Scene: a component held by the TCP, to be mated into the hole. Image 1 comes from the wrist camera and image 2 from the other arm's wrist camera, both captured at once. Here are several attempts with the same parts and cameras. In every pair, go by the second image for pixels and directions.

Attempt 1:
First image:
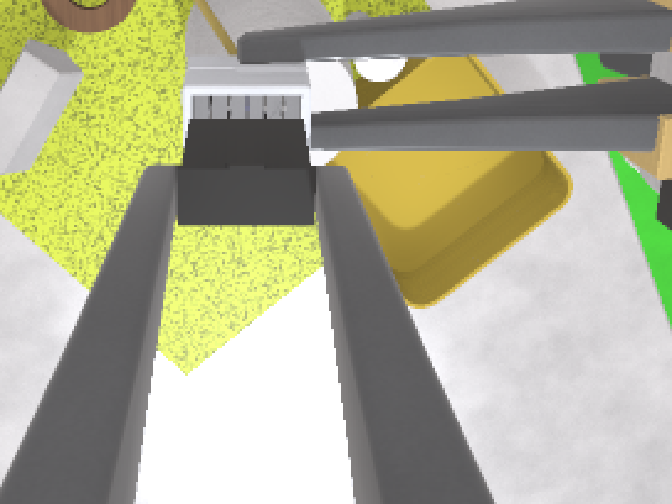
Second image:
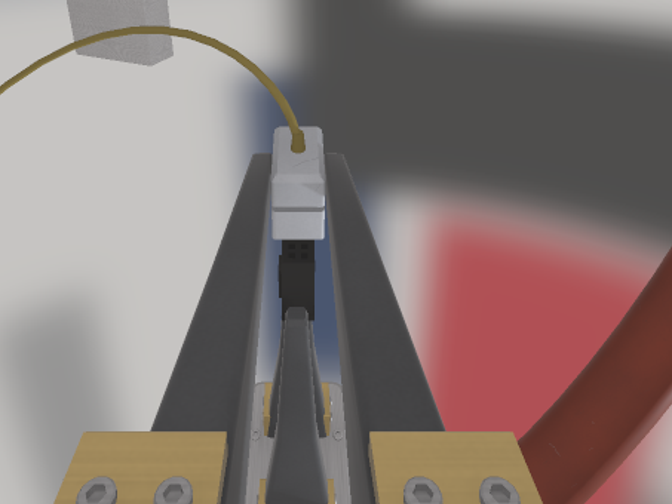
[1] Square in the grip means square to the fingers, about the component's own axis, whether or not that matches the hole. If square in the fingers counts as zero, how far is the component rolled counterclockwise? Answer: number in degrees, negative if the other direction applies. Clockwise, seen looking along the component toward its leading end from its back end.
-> 0
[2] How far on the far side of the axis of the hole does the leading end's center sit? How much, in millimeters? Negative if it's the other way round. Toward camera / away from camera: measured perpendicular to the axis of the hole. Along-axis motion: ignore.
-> +0.1
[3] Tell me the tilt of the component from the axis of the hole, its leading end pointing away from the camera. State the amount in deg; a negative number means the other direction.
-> 0
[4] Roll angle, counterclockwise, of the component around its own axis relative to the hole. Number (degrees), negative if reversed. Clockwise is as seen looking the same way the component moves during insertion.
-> 0
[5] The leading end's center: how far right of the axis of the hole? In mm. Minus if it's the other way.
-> 0.0

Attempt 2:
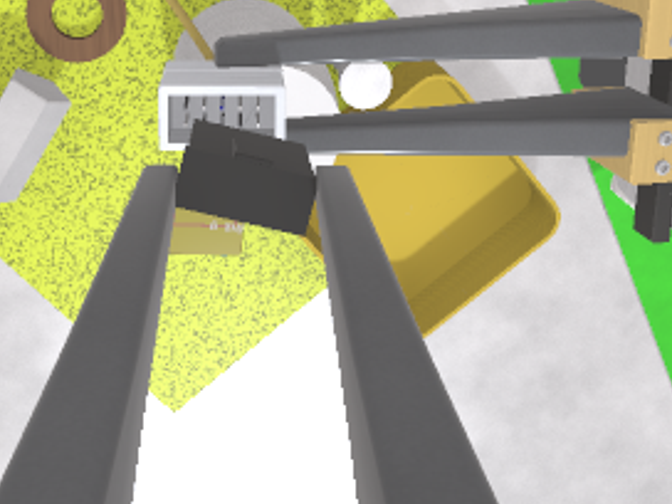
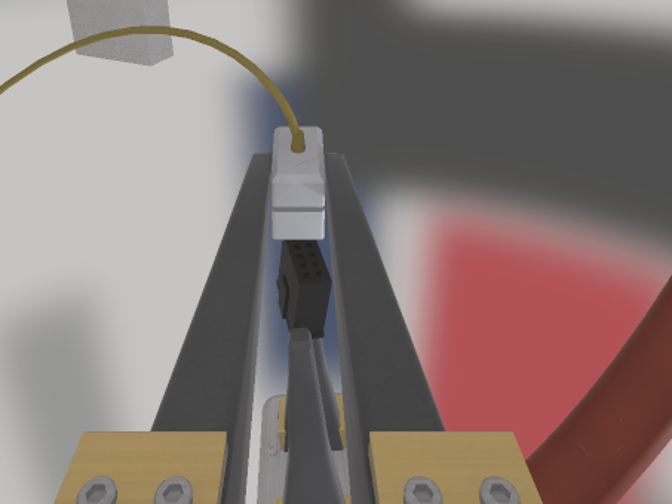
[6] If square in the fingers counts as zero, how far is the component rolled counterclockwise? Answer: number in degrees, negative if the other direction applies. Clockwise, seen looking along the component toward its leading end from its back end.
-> -14
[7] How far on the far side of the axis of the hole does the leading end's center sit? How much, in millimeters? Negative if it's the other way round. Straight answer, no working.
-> -5.0
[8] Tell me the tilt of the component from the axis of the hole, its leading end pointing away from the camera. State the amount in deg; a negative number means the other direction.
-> +1
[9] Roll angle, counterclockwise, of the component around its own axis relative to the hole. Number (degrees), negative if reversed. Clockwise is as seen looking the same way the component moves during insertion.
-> -14
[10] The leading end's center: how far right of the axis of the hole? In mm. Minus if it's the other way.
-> +2.9

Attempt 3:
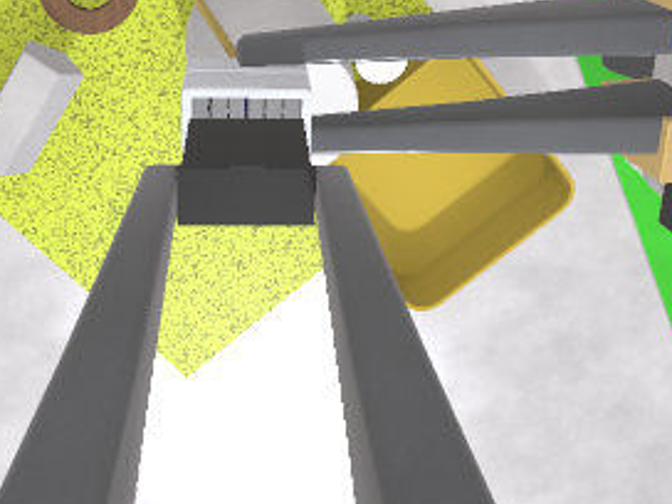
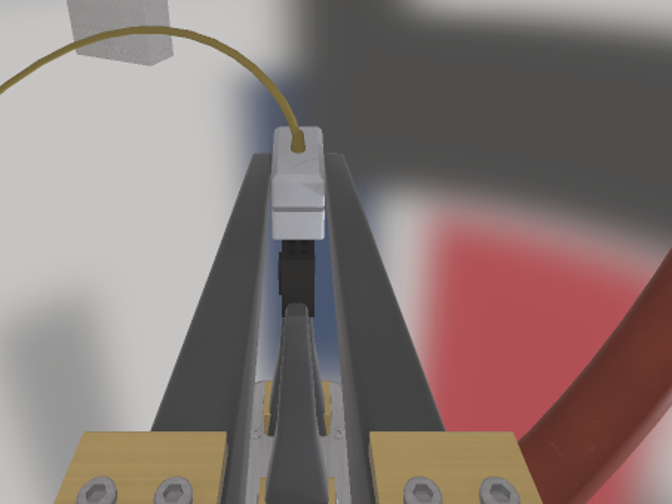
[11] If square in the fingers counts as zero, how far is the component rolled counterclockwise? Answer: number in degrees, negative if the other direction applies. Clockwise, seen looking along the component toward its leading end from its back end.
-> 0
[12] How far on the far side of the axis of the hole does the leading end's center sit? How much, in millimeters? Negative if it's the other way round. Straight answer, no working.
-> 0.0
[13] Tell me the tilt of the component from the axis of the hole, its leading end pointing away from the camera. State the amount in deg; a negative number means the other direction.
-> 0
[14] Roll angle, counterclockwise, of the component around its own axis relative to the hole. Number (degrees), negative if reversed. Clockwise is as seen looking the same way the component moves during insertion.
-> 0
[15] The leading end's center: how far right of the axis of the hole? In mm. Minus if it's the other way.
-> 0.0

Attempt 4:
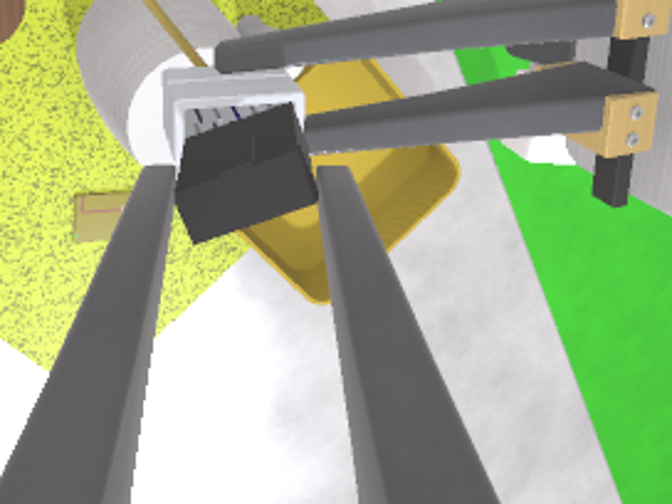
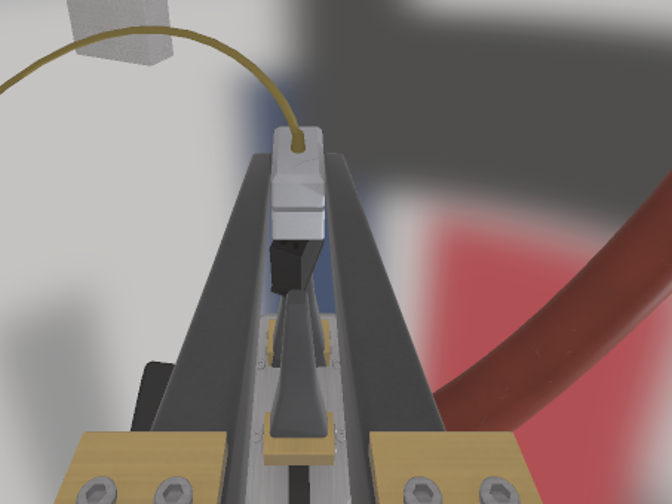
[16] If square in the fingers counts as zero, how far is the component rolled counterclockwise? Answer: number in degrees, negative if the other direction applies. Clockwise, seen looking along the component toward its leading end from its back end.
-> +21
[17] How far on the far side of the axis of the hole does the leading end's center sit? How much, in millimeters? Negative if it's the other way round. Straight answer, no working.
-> 0.0
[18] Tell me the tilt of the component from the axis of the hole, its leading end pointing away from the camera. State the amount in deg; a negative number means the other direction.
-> -12
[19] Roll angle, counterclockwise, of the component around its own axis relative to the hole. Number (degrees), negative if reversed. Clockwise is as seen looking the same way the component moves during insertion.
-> +21
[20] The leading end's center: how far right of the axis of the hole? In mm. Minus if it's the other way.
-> 0.0
